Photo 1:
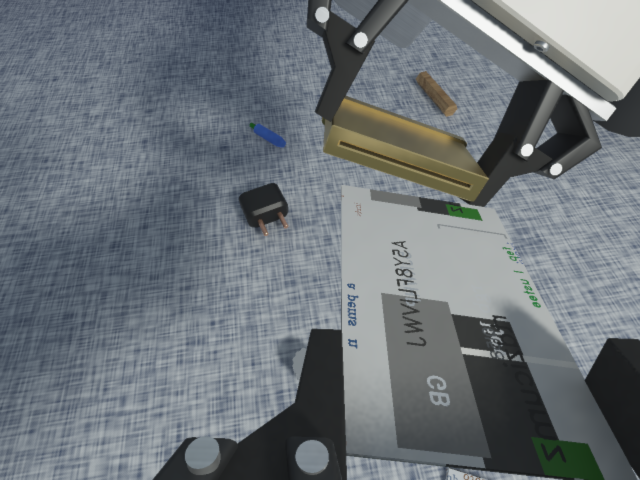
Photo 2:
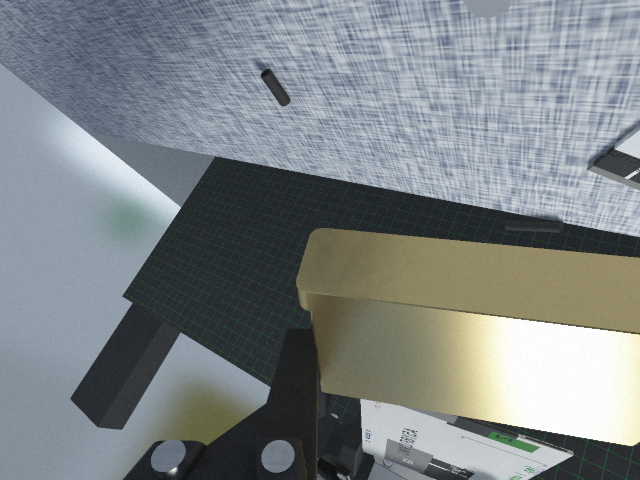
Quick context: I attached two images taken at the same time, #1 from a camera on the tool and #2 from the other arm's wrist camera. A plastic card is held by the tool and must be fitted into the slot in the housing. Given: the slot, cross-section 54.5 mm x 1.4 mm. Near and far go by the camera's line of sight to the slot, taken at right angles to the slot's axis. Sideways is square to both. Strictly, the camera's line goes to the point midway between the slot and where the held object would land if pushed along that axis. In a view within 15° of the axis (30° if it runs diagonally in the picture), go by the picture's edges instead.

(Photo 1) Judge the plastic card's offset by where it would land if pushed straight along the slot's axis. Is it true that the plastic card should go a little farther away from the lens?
No
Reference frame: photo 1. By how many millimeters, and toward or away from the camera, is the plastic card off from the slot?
3.3 mm away from the camera.
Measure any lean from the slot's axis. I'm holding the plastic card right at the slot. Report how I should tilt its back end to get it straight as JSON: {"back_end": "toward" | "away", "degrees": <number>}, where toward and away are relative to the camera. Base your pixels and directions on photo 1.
{"back_end": "toward", "degrees": 4}
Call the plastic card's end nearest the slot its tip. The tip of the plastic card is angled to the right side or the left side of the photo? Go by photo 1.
It is angled to the right side.
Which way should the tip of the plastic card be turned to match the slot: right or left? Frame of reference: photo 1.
Left
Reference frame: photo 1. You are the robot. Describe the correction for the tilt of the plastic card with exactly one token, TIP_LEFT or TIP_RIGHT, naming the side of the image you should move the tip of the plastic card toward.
TIP_LEFT
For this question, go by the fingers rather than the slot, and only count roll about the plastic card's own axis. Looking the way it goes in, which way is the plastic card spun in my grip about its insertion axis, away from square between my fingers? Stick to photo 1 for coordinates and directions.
Clockwise
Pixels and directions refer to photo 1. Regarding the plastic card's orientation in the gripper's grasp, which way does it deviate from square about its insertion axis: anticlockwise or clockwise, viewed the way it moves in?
Clockwise
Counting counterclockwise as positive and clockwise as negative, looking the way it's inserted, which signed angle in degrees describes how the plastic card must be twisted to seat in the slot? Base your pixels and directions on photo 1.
-9°
